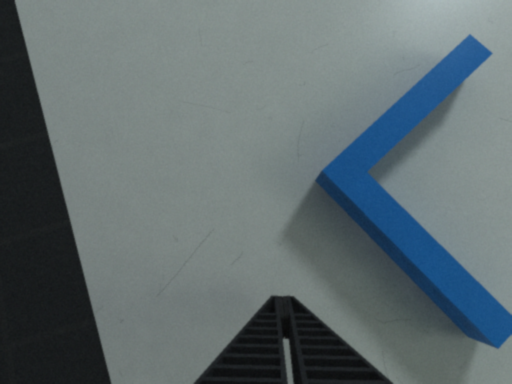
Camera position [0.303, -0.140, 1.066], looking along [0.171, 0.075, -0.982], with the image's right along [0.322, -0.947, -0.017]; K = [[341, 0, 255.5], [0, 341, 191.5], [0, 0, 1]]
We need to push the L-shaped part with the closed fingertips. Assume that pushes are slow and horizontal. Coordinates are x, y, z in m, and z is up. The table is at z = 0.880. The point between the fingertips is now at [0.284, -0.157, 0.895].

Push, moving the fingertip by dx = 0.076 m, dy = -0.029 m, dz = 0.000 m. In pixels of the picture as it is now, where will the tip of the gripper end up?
[382, 178]

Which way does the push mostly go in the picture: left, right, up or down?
up

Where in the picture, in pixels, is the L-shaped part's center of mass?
[408, 180]

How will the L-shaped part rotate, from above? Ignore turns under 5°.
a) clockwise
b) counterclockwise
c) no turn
a
